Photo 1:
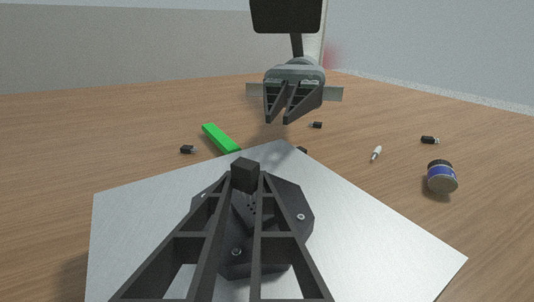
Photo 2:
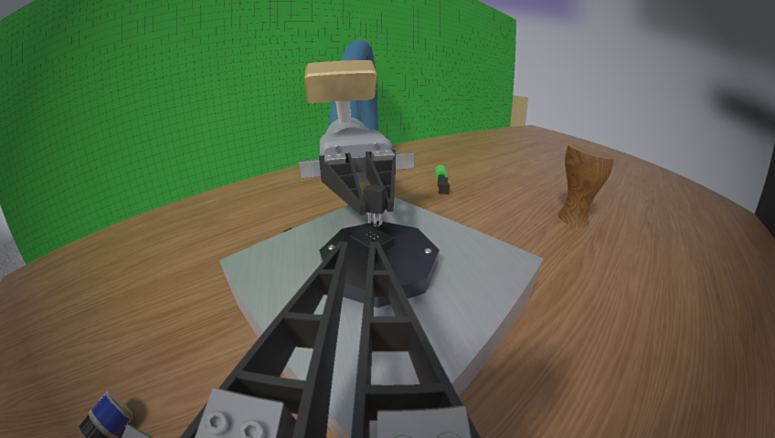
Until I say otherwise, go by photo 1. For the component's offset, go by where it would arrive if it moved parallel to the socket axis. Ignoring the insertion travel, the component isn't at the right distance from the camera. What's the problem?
It's too close to the camera.
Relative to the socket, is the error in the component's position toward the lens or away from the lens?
Toward the lens
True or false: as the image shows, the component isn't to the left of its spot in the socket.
False
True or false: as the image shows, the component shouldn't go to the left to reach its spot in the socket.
True
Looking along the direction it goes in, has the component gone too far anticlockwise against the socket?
Yes
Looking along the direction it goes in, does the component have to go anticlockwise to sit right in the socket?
No
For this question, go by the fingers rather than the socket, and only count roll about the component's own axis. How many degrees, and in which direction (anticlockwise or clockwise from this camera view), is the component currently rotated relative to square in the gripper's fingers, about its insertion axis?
29.1°, clockwise
